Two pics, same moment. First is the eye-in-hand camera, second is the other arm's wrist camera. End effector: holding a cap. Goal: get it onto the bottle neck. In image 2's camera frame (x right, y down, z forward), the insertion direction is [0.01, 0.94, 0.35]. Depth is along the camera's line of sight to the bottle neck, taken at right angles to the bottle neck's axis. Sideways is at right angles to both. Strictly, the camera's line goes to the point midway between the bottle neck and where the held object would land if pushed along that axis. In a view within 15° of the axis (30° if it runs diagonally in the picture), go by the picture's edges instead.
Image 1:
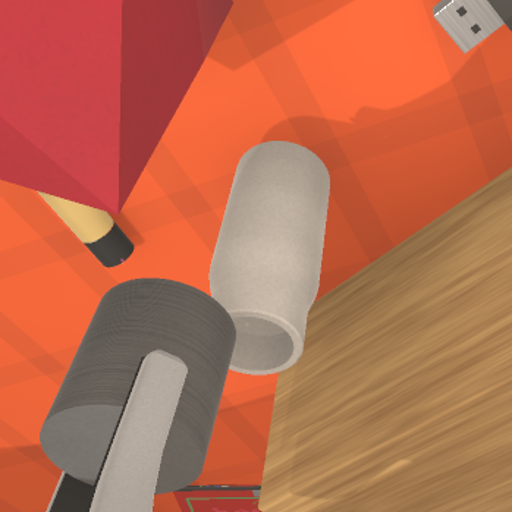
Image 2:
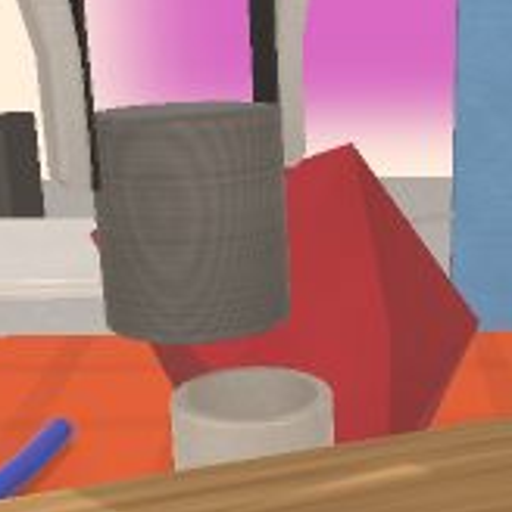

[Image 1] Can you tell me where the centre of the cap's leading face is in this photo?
[168, 326]
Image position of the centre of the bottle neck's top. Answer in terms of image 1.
[252, 344]
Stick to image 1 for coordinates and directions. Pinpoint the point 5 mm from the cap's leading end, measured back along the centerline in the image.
[161, 344]
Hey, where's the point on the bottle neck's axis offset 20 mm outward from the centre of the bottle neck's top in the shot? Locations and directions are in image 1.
[238, 419]
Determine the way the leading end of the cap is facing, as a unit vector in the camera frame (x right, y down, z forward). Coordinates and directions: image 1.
[0.01, -0.70, 0.72]
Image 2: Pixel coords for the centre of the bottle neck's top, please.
[251, 393]
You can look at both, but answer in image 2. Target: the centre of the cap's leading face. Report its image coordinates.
[199, 317]
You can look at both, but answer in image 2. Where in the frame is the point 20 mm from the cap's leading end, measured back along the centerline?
[189, 184]
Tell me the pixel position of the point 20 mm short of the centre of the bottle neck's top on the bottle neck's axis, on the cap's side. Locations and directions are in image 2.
[246, 252]
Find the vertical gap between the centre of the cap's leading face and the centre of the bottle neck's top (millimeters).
5.7
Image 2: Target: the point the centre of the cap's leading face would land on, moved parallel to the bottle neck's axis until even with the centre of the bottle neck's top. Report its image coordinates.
[201, 353]
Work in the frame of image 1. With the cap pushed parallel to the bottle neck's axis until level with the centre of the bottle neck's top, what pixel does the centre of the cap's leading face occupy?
[174, 305]
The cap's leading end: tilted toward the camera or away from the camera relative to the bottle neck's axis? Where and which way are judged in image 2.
toward
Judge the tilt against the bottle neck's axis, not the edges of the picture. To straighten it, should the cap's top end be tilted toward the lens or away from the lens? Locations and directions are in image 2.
Toward the lens, 2 degrees.
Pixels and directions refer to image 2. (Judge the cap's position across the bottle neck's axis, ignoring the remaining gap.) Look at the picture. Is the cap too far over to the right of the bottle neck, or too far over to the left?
left
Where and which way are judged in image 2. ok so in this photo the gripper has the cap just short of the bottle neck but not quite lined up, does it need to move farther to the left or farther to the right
farther to the right
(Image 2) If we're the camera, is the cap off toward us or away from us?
away from us
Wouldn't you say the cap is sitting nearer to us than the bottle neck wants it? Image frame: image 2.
No
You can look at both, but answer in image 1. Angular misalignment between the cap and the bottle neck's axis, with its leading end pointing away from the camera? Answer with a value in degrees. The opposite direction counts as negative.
+1
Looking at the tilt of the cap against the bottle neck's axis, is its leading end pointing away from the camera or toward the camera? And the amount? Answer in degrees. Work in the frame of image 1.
1 degree away
